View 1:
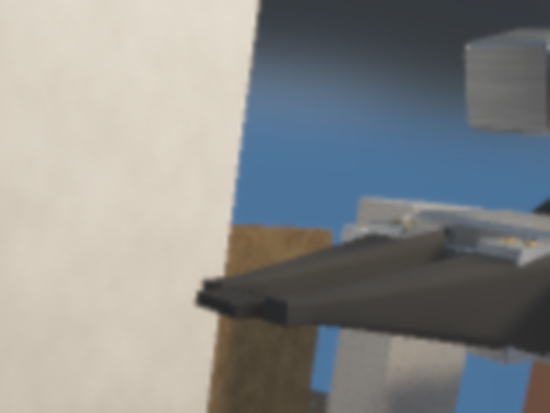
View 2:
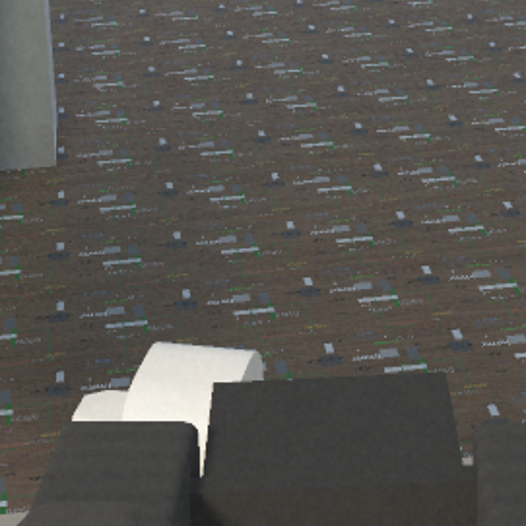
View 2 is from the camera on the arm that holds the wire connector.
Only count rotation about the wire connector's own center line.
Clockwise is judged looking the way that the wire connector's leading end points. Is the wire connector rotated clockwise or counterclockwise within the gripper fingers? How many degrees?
counterclockwise, 2°
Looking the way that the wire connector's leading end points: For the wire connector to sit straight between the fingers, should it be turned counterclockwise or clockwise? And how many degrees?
clockwise, 2°
